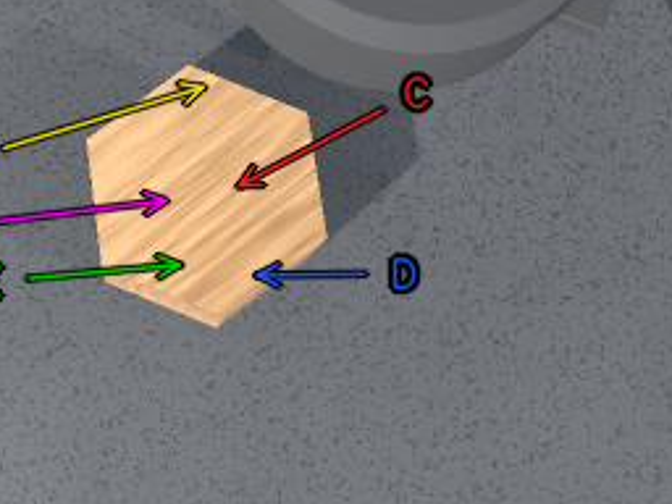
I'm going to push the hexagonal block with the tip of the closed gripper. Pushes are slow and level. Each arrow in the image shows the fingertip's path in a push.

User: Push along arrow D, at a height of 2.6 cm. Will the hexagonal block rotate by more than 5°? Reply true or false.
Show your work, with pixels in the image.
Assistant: The push goes from (365, 273) to (257, 275).
In the image, it goes mostly left.
The center of mass is at (202, 199). Projected to the push's height, it's at (204, 193).
The push's line passes below the center of mass.
Pushing left, below the center of mass, turns it clockwise.
Answer: true
